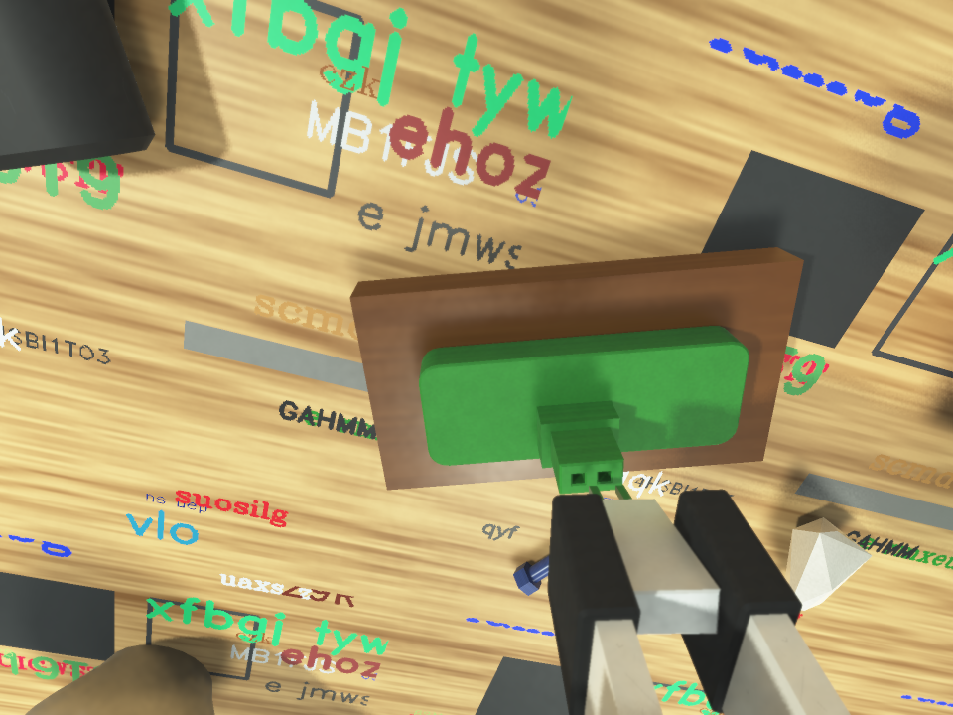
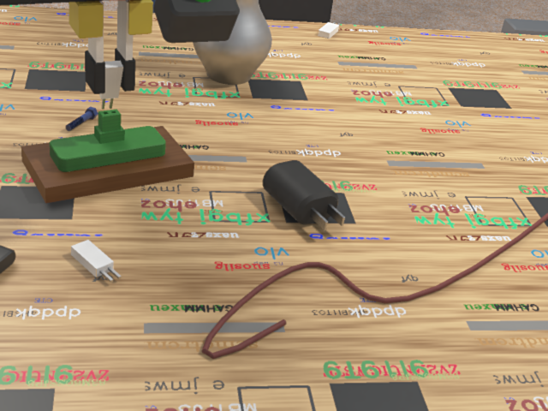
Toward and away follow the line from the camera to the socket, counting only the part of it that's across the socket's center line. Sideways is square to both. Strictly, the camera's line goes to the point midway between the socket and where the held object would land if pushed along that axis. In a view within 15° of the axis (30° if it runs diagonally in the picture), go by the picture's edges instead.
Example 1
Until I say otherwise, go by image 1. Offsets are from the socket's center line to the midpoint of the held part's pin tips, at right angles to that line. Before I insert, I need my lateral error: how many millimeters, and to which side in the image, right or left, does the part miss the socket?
1.9 mm, right

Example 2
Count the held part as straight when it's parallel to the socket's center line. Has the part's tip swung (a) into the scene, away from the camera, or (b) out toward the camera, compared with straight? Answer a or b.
a

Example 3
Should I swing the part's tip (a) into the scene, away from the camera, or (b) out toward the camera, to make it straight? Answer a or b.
b

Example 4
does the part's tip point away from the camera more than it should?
yes
